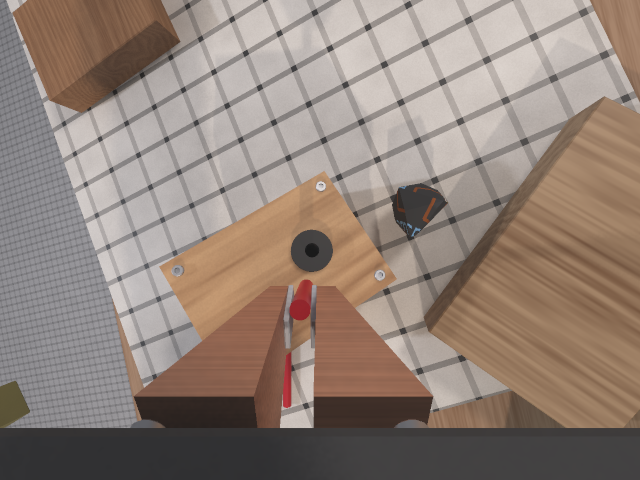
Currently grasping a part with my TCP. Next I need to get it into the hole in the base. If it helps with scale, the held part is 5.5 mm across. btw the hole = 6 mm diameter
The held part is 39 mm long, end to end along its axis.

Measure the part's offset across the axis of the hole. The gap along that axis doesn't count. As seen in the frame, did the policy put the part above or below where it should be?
Below
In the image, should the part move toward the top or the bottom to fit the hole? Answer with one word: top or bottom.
top
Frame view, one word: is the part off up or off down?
down
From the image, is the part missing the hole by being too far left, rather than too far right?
Yes
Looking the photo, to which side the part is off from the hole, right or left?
Left
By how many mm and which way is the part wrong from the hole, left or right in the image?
3 mm left
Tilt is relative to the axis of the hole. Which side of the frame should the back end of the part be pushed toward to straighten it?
Right
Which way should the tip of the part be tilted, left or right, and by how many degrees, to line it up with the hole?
Left, 5.4 degrees
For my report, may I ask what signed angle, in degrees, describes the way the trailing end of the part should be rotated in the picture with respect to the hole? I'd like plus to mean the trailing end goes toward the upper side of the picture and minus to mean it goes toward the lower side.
+11.6°
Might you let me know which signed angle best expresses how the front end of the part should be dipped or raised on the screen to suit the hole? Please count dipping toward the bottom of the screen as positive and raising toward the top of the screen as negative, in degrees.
+11.6°
